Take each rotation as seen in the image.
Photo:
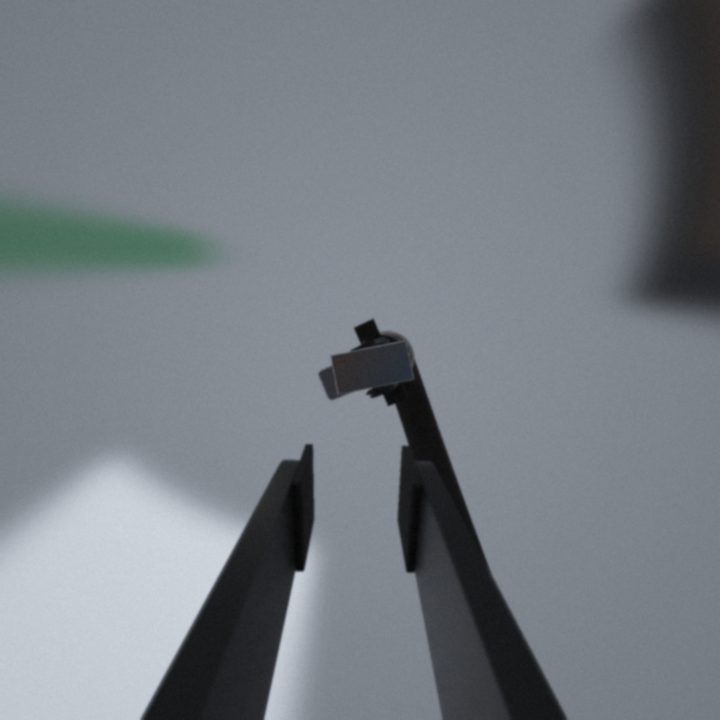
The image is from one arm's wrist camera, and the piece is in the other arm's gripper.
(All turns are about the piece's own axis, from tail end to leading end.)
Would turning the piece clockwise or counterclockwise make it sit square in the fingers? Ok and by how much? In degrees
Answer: Counterclockwise, 12°

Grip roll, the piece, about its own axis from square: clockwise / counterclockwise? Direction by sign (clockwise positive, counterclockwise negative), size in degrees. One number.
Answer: 12

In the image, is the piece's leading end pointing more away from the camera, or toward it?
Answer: Toward
